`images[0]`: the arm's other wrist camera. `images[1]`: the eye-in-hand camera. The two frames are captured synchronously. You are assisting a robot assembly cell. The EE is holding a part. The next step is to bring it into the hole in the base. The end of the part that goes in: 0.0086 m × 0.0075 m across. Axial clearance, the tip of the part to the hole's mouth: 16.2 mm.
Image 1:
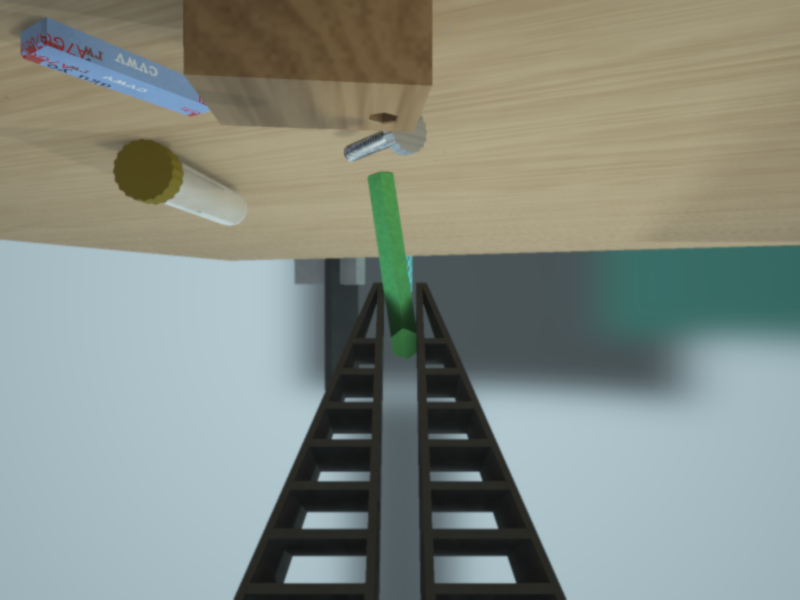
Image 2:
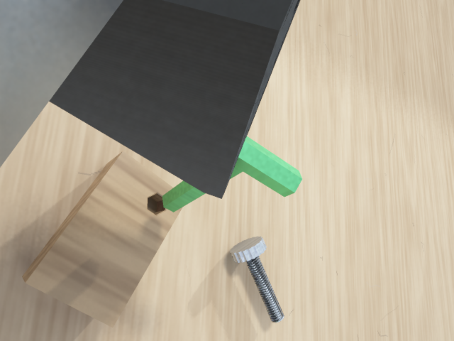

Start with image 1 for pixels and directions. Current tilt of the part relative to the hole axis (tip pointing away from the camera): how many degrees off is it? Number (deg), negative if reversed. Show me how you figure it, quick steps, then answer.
If it were straight, the part would be seen about 77° from end-on
It's seen about 72° from end-on
Its rear end leans 77 - 72 = 5° toward the camera, so its tip points away from the camera
Answer: 5
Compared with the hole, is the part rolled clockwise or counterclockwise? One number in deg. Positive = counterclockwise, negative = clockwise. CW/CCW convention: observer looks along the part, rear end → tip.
6
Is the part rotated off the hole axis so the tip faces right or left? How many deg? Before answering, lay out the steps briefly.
Tip at [380, 175]
50 mm back along its center line: [406, 348]
If it were straight, that would be at [380, 349]
The difference has a component of 25.2 px right
At about 3.52 px/mm, that's 25.2 / 3.52 = 7.2 mm
Its rear end leans asin(7.2 / 50) = 8° that way, so its tip points left
Answer: 8° left
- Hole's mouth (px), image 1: [383, 118]
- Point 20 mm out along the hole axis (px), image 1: [383, 188]
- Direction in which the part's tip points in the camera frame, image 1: [-0.15, -0.99, 0.06]
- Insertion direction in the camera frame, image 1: [0.00, -1.00, -0.01]
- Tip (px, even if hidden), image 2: [171, 201]
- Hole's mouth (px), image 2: [156, 204]
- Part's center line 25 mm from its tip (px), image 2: [202, 181]
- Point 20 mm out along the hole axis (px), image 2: [176, 198]
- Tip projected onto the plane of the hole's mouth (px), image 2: [155, 205]
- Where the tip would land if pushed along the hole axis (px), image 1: [380, 118]
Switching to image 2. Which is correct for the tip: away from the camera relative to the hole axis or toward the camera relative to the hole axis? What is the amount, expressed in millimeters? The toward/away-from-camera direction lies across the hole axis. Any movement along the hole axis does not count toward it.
0.6 mm toward
